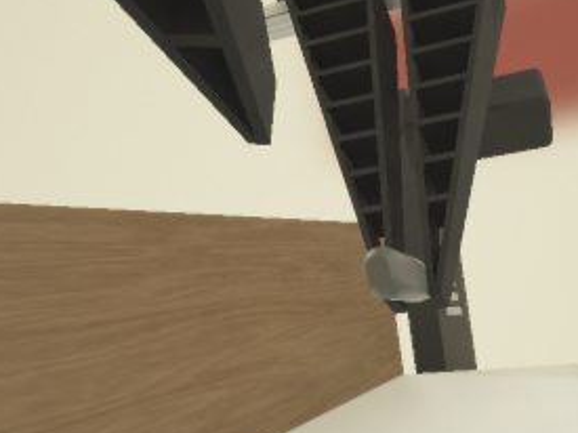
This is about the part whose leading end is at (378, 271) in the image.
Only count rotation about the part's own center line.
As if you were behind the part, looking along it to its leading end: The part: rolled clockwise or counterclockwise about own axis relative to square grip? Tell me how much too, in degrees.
clockwise, 6 degrees

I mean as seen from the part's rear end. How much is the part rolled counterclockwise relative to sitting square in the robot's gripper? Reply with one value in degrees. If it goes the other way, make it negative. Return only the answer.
-6
